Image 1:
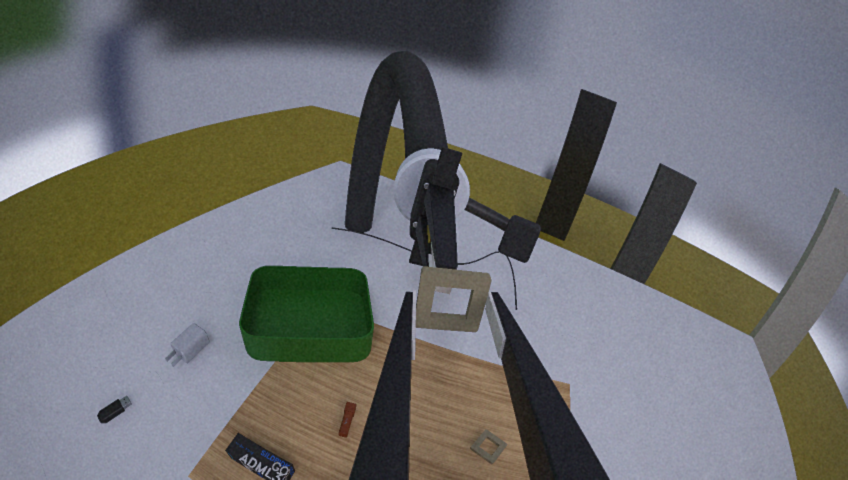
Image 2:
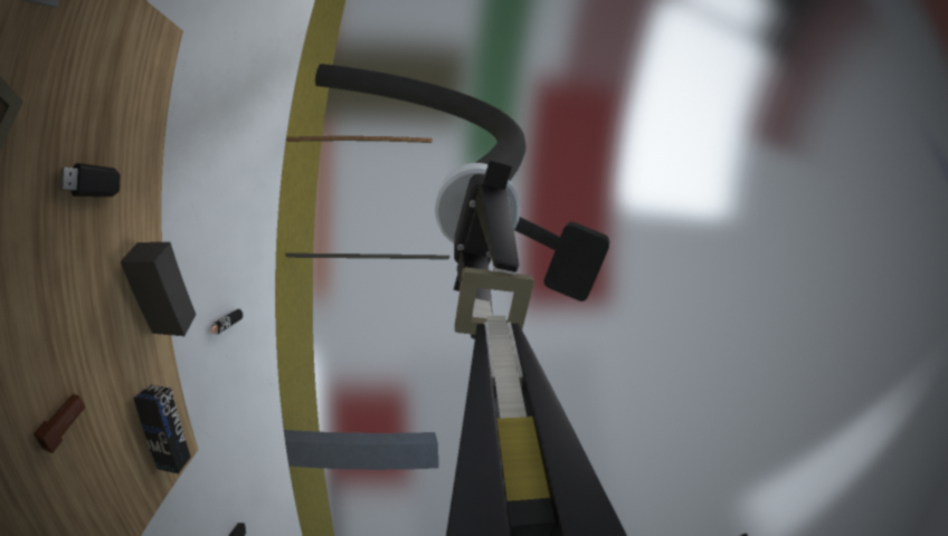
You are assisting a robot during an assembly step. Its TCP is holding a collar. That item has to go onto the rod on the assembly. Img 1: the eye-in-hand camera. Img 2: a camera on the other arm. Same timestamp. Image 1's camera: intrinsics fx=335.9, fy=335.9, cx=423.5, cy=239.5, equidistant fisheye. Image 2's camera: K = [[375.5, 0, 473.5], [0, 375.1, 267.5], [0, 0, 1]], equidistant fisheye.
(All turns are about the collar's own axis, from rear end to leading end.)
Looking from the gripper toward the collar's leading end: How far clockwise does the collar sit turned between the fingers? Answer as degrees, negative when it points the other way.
6
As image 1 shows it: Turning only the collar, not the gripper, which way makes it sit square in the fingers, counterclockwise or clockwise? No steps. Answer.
counterclockwise
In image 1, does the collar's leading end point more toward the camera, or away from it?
away
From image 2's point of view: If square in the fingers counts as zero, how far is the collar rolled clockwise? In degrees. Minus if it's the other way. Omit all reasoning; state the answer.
-6
